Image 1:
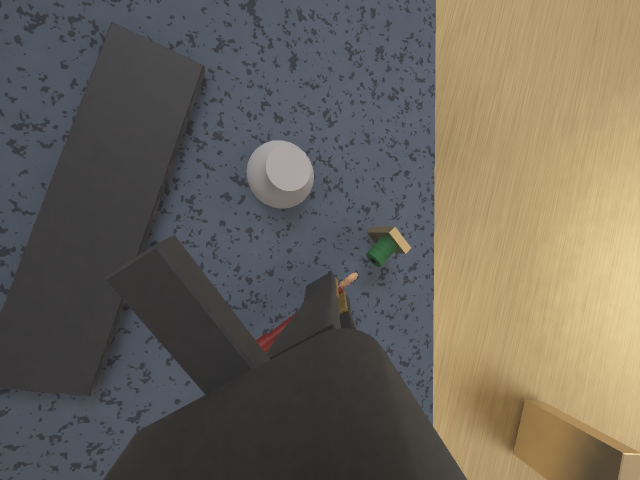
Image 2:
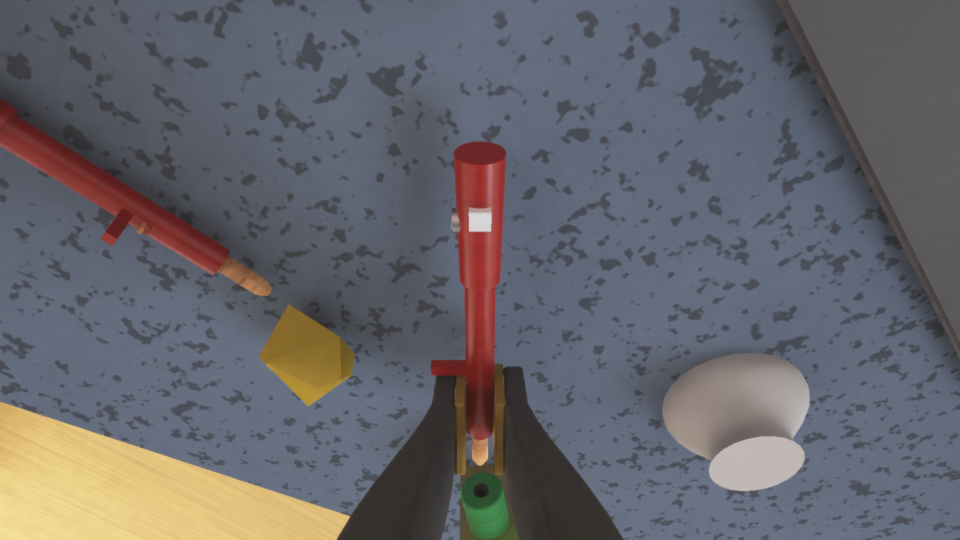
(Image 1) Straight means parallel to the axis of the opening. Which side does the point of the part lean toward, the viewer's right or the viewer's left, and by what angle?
The viewer's right, 9°
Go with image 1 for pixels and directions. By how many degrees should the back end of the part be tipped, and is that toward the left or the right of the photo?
9°, toward the right.
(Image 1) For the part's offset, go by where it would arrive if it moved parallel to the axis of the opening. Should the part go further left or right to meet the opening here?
right
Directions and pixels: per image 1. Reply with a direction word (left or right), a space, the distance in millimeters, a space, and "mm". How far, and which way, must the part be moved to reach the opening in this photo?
right 1 mm
